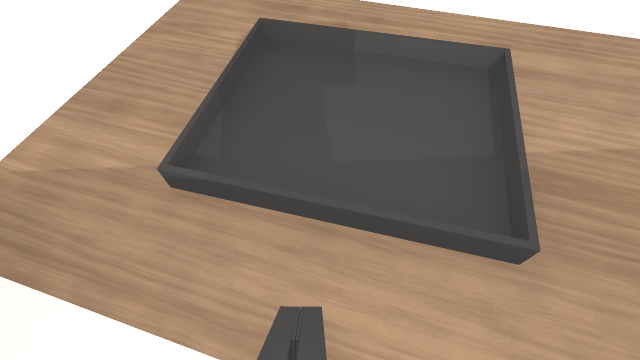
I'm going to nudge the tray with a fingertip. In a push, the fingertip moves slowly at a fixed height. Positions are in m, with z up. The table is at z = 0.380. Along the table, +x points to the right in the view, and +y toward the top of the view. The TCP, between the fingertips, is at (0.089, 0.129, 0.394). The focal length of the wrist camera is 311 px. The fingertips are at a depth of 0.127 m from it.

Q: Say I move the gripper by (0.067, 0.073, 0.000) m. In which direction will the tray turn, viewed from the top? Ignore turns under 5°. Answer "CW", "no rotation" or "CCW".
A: CCW

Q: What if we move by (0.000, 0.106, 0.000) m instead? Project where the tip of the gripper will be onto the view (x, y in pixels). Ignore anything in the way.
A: (307, 137)

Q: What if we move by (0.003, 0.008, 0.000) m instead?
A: (309, 308)

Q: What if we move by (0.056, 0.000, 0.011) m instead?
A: (446, 324)
